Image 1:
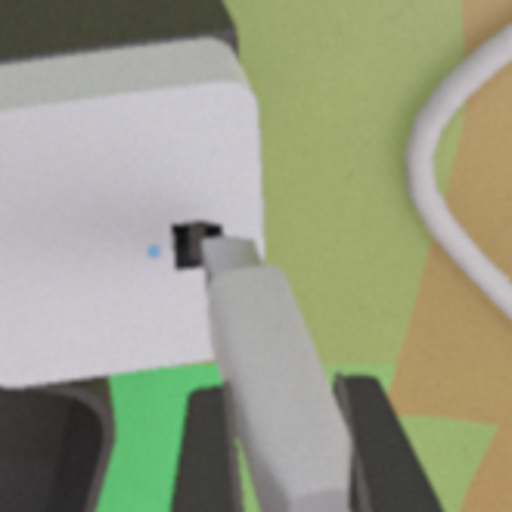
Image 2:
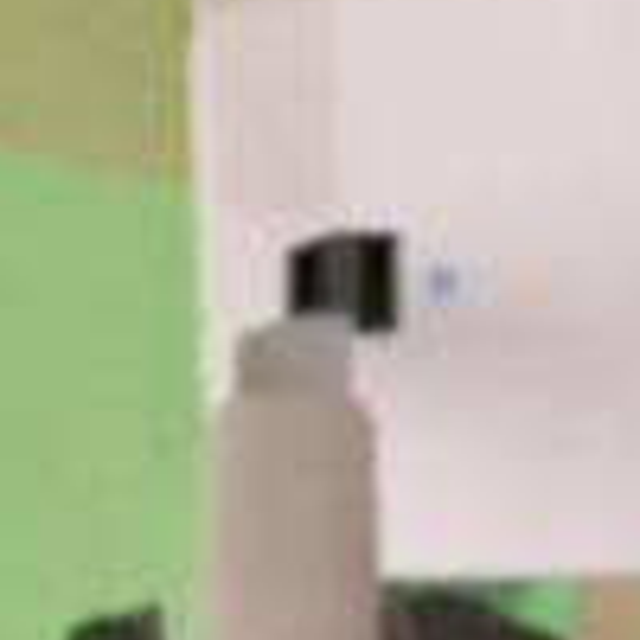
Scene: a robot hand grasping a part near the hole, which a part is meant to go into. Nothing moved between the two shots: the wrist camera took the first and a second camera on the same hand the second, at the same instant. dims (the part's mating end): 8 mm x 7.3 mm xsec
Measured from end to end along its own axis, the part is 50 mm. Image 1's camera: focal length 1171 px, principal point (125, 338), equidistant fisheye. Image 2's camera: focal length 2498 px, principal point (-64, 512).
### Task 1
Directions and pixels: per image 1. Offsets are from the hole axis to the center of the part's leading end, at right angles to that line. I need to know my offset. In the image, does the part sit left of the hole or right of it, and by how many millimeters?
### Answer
Right of it, 4 mm
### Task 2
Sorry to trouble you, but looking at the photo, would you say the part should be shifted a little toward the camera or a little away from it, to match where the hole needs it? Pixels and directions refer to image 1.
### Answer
away
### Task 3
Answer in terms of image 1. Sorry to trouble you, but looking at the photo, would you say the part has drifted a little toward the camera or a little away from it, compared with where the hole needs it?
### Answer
toward
